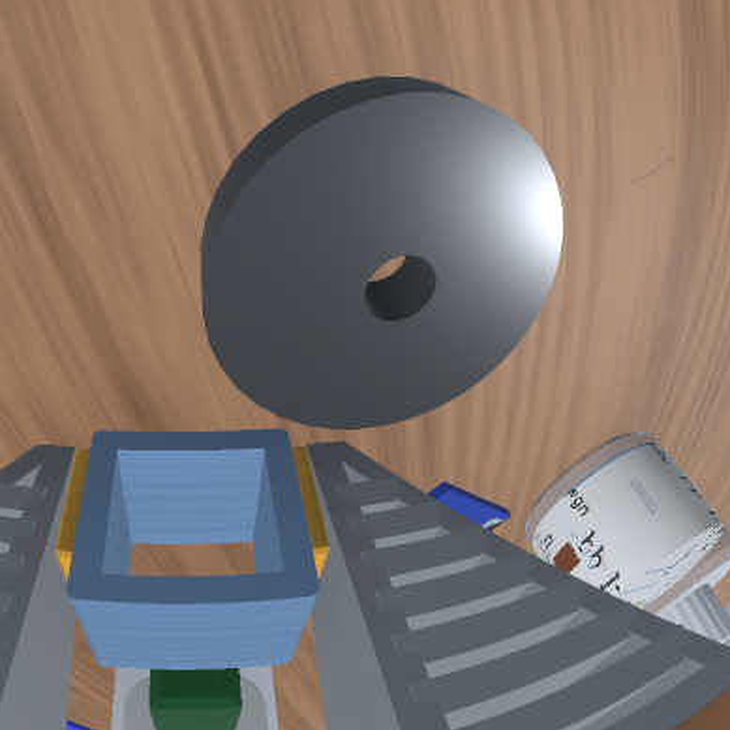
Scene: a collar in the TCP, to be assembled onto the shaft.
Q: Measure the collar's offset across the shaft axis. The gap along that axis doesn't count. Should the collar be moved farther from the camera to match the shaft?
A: No
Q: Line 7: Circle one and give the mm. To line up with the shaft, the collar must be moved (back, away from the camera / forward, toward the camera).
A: Forward, toward the camera, 6.7 mm
